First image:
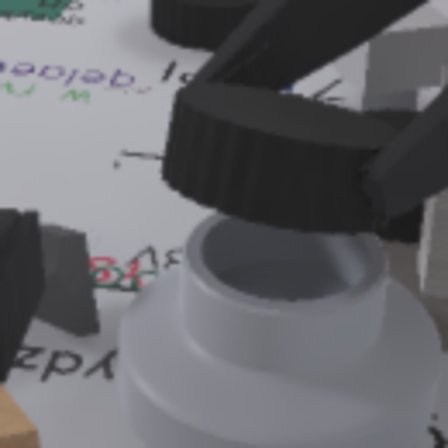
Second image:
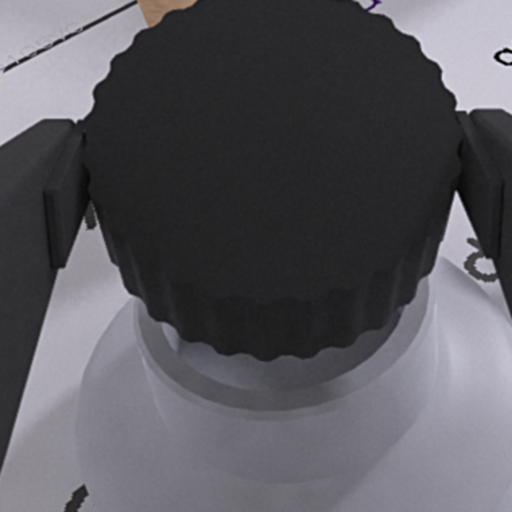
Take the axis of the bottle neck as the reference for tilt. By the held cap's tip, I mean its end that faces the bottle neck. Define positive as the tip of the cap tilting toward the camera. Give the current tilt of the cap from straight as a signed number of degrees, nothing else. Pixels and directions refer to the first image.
16
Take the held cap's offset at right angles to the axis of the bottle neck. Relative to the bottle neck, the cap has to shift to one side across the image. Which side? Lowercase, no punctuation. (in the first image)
right
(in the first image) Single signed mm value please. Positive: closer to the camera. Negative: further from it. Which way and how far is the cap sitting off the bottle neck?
2
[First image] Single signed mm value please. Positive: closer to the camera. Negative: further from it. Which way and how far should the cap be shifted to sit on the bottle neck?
-2
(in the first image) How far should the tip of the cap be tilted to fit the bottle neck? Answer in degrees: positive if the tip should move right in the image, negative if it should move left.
+8°
